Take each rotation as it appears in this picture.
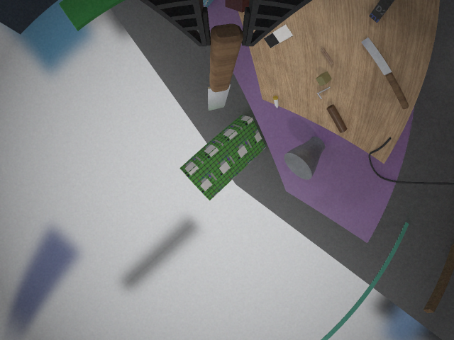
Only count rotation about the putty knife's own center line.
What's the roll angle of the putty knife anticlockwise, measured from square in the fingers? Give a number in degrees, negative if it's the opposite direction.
15
